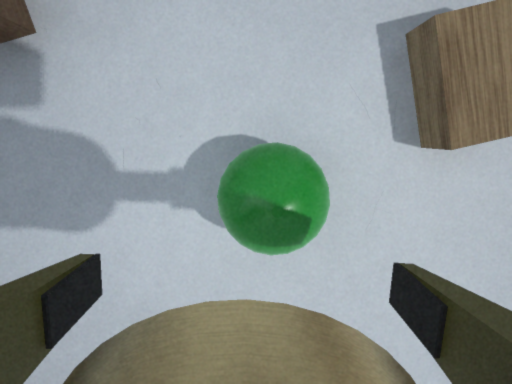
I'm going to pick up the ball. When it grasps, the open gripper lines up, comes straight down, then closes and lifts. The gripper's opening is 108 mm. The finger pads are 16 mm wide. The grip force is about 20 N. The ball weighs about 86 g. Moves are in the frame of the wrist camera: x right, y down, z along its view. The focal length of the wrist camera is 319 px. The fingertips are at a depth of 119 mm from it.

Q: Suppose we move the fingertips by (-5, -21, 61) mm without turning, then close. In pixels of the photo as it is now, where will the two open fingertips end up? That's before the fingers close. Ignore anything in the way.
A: (146, 208) and (337, 214)

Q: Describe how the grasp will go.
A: It's held firmly, and lifts cleanly.
